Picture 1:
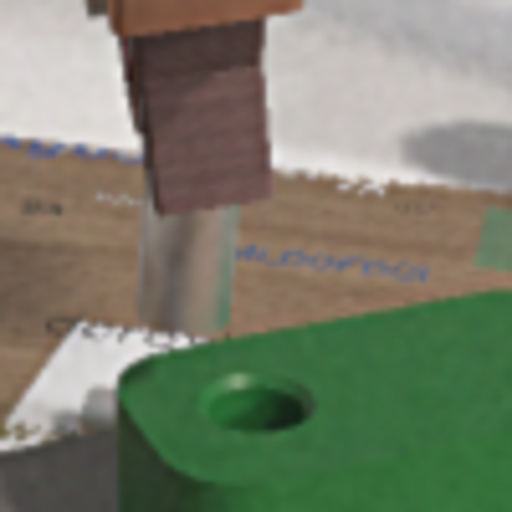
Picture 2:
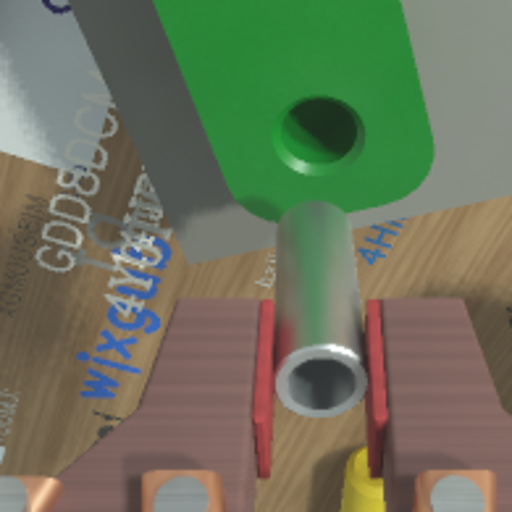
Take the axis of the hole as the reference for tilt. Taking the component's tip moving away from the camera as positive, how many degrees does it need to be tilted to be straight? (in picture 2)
-3°
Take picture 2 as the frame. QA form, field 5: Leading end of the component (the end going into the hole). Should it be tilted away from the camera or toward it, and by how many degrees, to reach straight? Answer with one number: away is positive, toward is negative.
-3°
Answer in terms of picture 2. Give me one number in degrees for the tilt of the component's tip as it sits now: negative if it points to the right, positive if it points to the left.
+2°
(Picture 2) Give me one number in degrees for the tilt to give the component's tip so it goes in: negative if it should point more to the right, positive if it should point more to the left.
-2°
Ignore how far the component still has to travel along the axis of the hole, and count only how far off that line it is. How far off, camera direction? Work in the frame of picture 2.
8 mm too far from the camera.
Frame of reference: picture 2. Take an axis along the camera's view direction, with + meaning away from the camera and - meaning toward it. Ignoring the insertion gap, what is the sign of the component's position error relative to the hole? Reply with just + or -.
+
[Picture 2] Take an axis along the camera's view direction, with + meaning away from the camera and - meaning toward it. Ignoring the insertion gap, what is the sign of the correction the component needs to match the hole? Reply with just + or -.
-
